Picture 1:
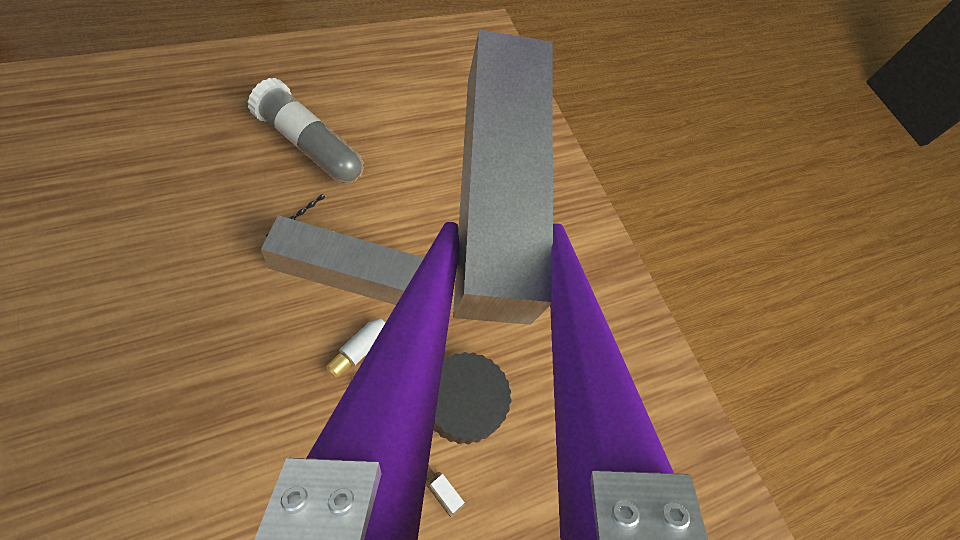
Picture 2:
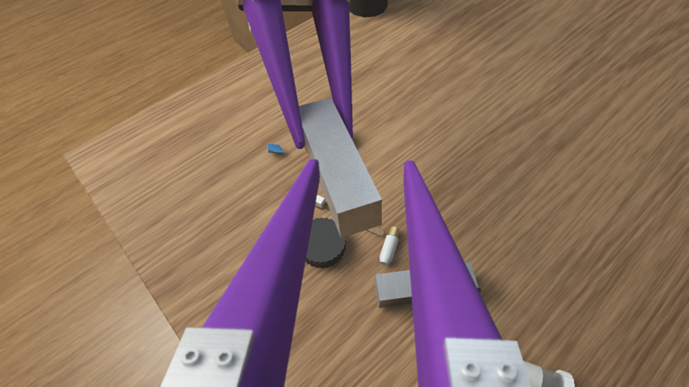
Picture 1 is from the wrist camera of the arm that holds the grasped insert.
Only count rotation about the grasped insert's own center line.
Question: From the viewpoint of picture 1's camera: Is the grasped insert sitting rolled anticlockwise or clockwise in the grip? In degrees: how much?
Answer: Clockwise, 13 deg
